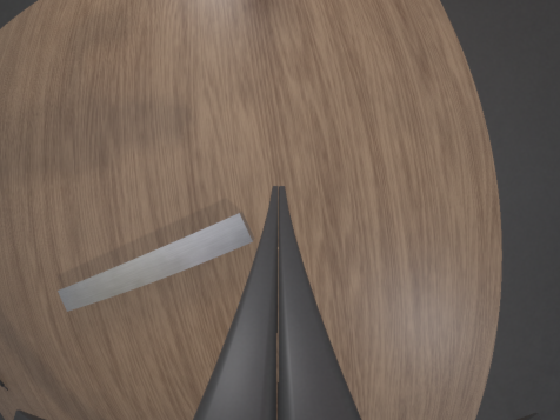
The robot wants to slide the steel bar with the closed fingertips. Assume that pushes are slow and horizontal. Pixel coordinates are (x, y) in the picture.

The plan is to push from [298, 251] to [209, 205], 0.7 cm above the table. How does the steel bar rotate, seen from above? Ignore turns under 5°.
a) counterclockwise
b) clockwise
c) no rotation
a
